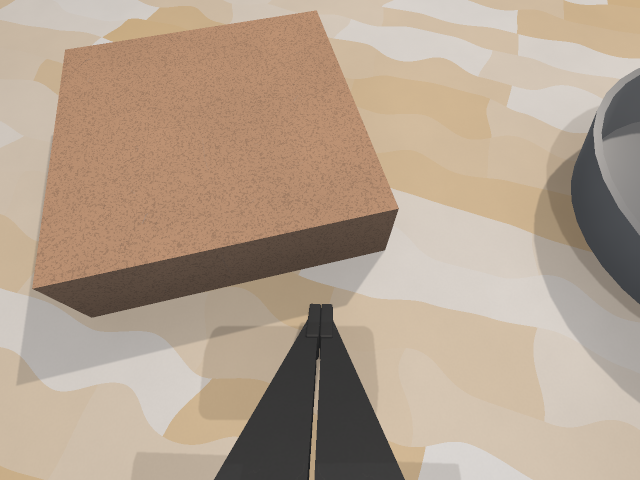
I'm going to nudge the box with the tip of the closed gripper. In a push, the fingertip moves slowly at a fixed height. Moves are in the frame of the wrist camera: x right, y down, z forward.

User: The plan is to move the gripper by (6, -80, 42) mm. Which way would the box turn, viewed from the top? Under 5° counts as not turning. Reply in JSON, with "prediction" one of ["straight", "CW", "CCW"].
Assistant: {"prediction": "CCW"}

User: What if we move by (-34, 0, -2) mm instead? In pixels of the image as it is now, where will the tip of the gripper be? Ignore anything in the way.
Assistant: (240, 315)
